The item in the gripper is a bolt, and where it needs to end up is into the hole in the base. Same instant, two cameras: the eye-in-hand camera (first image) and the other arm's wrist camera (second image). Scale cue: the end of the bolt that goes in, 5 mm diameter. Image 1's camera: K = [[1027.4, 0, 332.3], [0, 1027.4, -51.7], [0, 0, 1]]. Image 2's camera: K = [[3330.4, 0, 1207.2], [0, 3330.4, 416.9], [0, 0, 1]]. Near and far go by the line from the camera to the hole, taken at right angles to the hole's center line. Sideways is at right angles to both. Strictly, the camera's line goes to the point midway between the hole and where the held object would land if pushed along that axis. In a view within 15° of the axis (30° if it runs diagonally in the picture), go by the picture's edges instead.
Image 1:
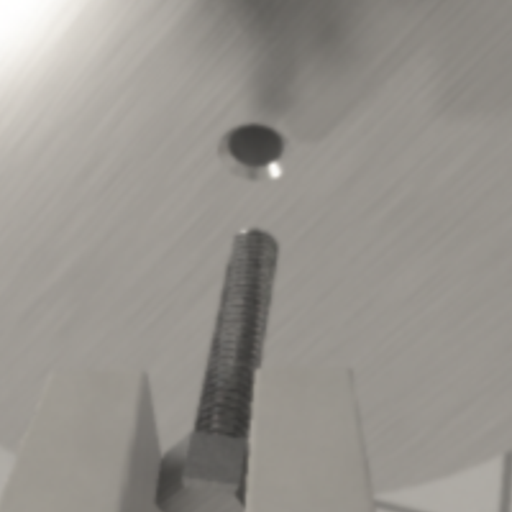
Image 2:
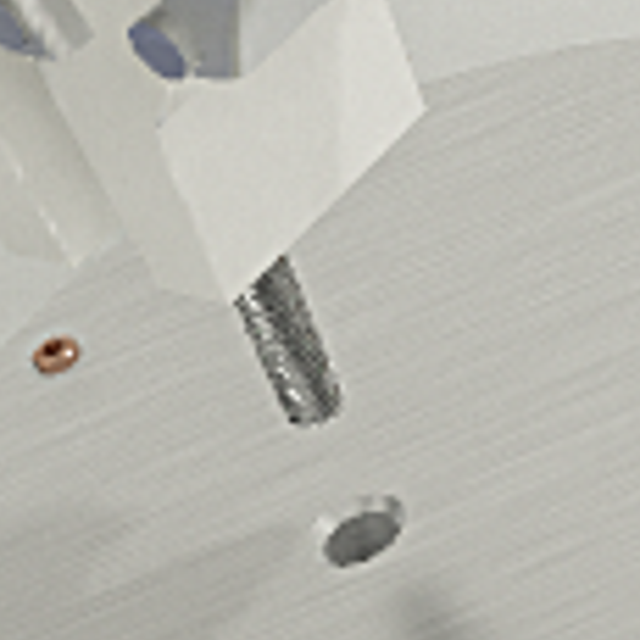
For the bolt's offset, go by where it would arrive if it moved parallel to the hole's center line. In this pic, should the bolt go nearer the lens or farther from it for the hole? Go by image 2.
Nearer
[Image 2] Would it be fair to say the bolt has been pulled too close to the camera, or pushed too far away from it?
pushed
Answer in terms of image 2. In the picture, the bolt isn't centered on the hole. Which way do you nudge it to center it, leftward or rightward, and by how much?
Leftward, 2 mm
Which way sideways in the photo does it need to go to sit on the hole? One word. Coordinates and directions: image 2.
left
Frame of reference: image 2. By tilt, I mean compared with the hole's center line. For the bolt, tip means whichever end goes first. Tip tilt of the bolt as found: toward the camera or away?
As found, the tip is tilted 2.3° away from the camera.
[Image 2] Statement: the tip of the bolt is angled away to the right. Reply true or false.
false
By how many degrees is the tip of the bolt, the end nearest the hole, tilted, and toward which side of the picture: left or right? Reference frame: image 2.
3.1° to the left
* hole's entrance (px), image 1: [255, 152]
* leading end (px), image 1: [255, 243]
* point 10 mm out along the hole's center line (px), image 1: [247, 218]
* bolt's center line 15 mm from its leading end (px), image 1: [232, 371]
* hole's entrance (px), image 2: [355, 530]
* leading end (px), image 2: [316, 408]
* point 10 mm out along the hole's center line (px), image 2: [308, 440]
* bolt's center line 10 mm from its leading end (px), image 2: [275, 312]
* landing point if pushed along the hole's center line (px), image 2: [367, 507]
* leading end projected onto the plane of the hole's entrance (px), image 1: [263, 168]
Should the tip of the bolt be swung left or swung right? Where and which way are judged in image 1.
It should be swung left.
